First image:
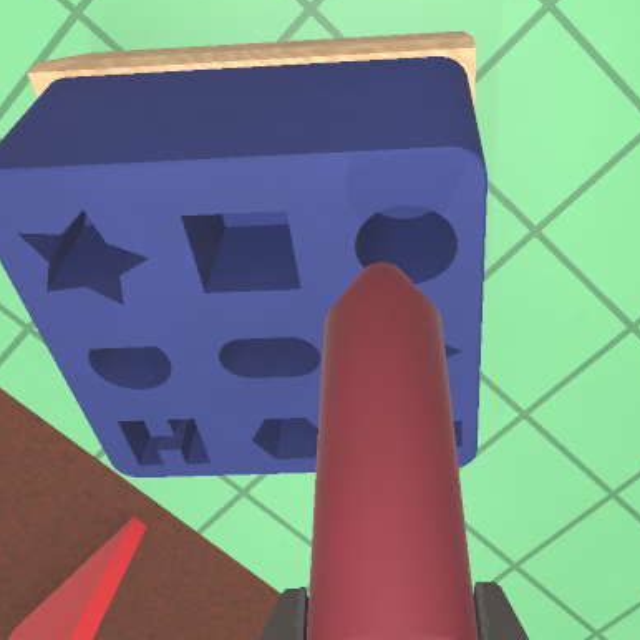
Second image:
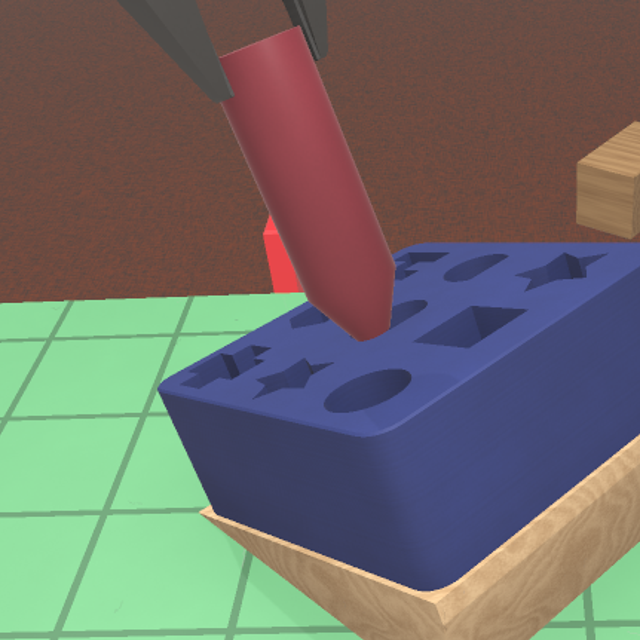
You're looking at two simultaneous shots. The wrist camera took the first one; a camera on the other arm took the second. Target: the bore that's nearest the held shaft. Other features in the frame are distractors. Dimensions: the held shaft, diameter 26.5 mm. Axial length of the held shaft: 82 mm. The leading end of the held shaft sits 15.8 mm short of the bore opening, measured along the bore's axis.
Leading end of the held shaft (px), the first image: (381, 277)
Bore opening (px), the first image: (406, 246)
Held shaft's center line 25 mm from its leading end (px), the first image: (384, 360)
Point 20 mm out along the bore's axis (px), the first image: (407, 299)
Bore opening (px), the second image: (367, 390)
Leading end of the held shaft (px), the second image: (373, 332)
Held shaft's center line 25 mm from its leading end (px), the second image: (339, 252)
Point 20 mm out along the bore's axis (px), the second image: (344, 328)
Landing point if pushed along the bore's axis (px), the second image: (390, 381)
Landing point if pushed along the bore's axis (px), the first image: (382, 236)

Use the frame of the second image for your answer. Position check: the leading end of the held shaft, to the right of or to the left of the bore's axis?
Right

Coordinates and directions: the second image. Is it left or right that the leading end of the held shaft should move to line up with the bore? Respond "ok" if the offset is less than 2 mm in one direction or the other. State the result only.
Left

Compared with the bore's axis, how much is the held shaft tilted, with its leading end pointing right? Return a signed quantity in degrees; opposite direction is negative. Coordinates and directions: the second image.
3

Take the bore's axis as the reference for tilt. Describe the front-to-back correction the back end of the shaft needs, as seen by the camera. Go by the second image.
Leaning toward the camera

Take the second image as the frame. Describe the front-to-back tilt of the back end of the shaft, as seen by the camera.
Leaning away from the camera

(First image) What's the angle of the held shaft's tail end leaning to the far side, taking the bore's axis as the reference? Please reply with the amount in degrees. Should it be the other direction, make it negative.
3
